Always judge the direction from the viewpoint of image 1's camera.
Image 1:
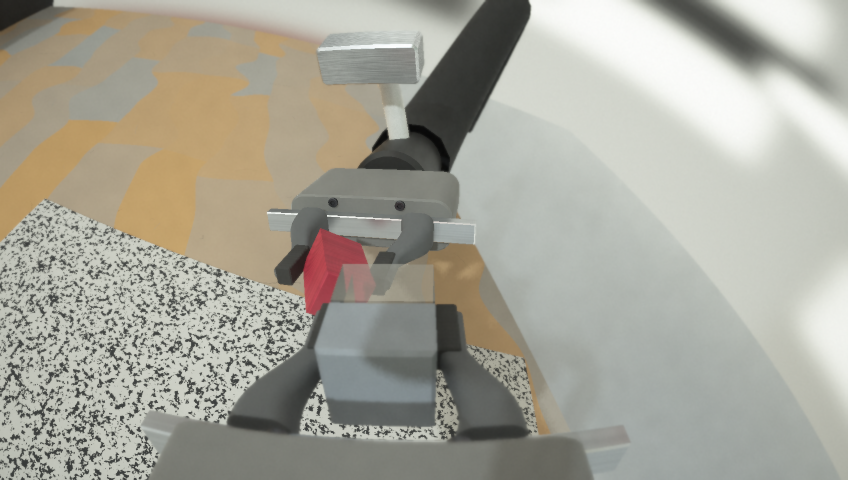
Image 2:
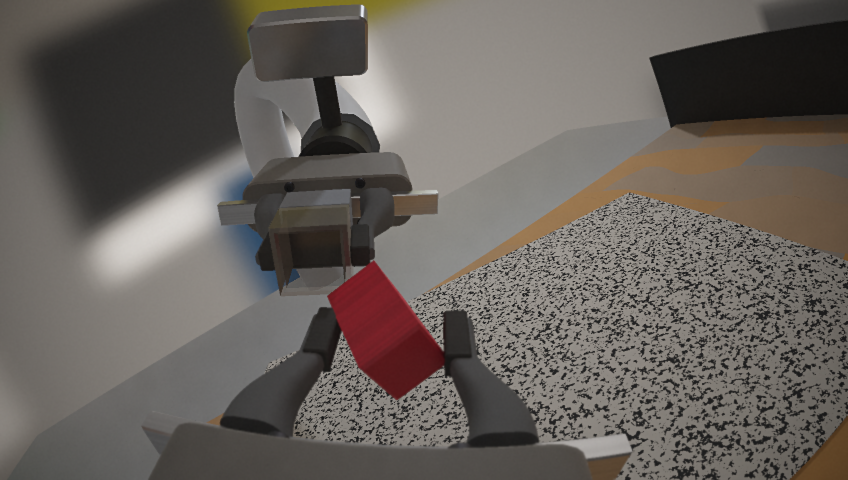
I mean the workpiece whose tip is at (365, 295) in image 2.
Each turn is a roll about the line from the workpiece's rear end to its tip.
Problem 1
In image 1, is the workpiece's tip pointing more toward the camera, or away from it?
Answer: toward

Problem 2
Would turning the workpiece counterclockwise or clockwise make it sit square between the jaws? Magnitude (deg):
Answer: counterclockwise, 30 deg

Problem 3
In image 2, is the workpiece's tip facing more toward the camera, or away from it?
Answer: away
